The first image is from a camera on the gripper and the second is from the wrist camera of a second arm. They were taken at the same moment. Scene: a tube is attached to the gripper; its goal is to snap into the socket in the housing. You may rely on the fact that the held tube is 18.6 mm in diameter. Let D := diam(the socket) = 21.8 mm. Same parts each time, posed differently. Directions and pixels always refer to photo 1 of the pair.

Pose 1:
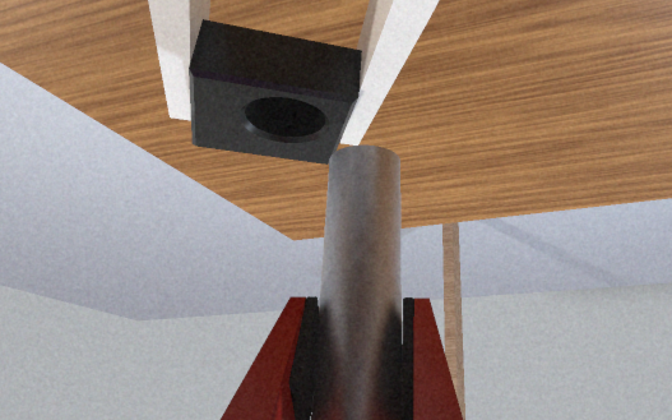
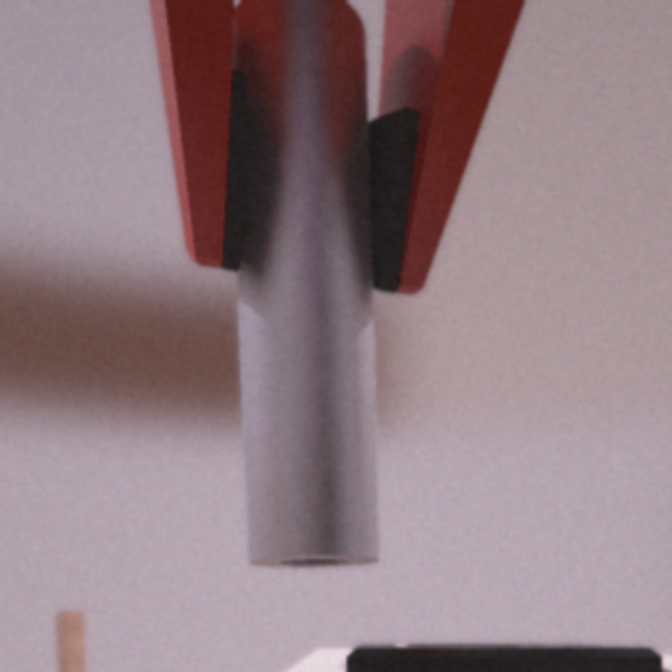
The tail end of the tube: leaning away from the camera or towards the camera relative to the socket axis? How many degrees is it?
away, 0.3 degrees
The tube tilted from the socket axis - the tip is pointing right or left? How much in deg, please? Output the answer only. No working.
left, 1.4 degrees
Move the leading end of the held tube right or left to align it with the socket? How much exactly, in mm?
left, 22.4 mm
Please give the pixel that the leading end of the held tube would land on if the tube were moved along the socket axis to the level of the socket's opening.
x=367, y=123
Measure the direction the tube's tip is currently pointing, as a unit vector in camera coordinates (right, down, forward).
[-0.02, -0.84, 0.54]

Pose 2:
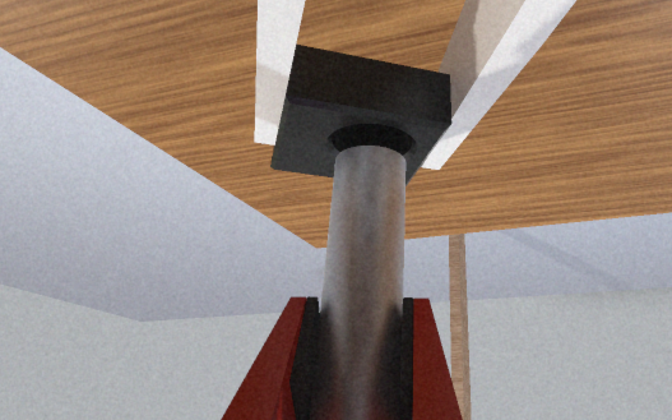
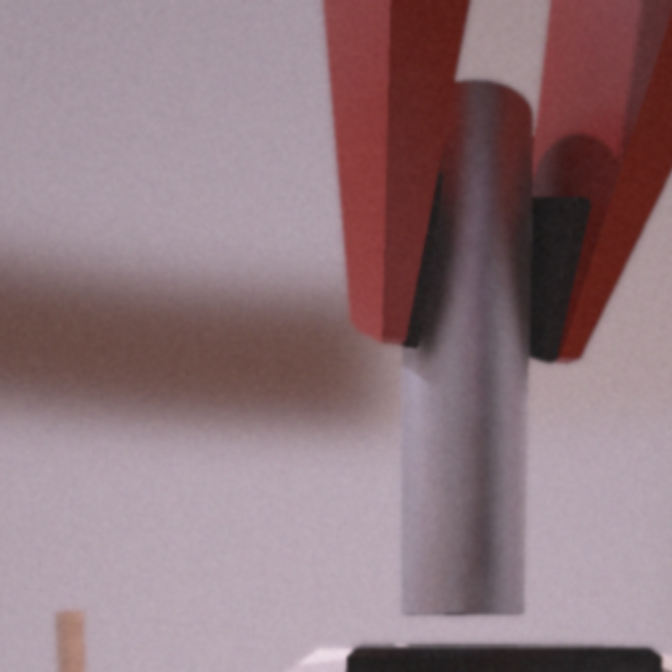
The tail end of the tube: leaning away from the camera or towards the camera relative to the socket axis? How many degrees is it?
0.0 degrees
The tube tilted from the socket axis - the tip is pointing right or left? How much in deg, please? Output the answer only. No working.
0.0 degrees
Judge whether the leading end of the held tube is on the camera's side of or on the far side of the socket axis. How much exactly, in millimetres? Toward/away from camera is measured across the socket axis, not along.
0.0 mm
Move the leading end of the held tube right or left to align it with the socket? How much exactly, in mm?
0.0 mm
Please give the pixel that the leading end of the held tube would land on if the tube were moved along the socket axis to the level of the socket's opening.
x=371, y=146
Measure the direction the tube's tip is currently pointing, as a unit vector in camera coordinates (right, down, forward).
[0.01, -0.83, 0.56]

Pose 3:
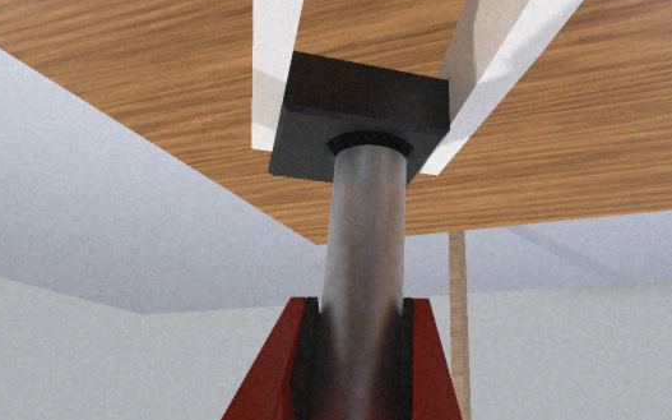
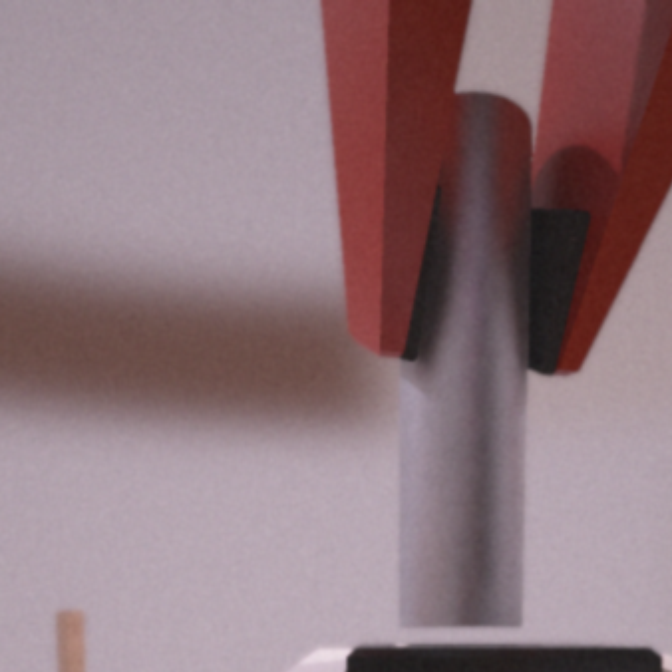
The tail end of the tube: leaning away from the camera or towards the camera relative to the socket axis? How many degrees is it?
0.0 degrees
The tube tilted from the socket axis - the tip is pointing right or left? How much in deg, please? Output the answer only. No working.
right, 0.1 degrees
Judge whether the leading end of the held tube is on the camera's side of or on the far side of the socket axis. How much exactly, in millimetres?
camera's side, 0.6 mm
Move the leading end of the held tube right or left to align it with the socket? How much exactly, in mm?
left, 0.5 mm
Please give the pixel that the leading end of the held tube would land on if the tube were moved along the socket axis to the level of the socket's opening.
x=371, y=152
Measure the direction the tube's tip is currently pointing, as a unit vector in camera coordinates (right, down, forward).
[0.01, -0.84, 0.55]

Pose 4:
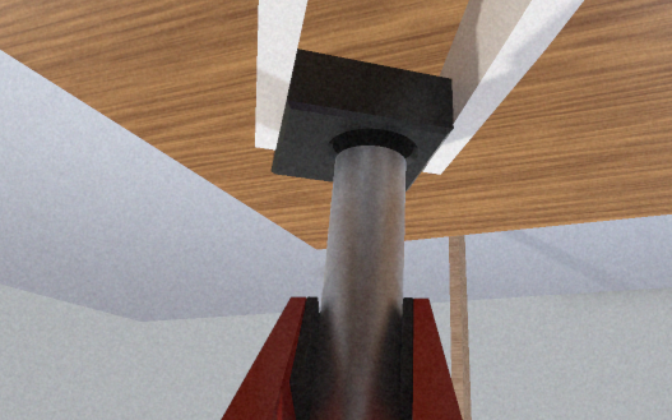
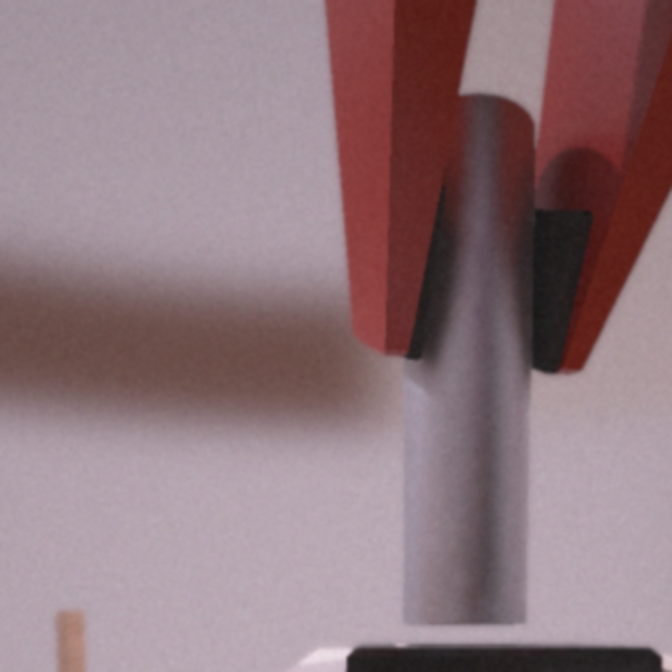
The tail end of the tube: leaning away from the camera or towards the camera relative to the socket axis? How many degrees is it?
0.0 degrees
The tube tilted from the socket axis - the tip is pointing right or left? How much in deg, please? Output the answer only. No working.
0.0 degrees
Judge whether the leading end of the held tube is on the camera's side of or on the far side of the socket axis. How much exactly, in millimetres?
far side, 0.2 mm
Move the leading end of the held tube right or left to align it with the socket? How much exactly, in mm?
right, 0.4 mm
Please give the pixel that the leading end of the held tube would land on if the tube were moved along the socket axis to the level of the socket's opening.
x=371, y=151
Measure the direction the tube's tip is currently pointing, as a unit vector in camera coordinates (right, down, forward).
[0.01, -0.83, 0.56]

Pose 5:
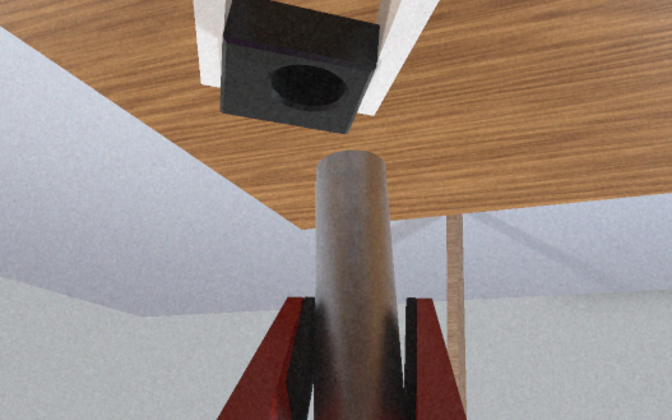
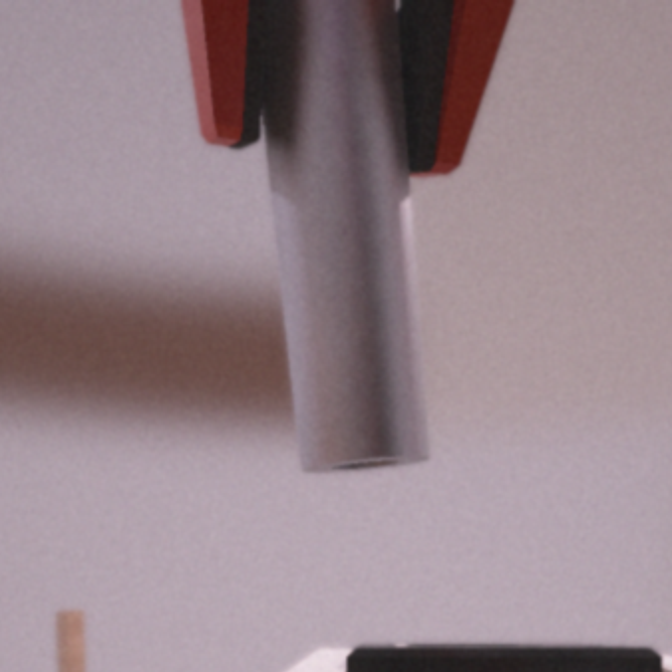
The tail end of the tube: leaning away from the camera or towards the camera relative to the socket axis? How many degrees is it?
towards, 6.4 degrees
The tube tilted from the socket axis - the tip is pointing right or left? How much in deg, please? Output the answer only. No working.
left, 6.1 degrees
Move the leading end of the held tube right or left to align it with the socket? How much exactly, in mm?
left, 14.9 mm
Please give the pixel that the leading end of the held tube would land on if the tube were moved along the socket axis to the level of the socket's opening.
x=358, y=90
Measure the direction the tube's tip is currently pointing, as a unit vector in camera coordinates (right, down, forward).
[-0.11, -0.77, 0.63]

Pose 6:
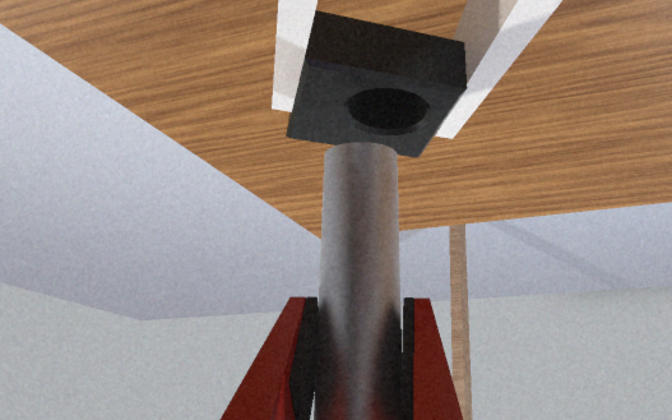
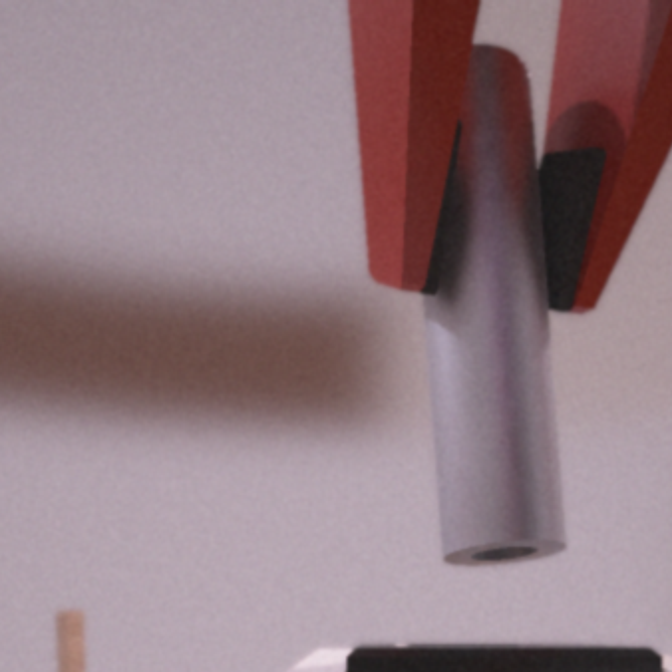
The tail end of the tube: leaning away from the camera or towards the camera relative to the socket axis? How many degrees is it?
away, 6.4 degrees
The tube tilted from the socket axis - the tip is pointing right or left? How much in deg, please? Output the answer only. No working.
left, 3.2 degrees
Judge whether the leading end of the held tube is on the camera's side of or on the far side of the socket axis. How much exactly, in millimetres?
camera's side, 0.7 mm
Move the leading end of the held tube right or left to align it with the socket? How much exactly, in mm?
right, 6.3 mm
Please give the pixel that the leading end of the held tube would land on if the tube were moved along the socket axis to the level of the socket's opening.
x=364, y=110
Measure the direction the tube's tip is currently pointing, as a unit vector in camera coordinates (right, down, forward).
[-0.04, -0.89, 0.46]
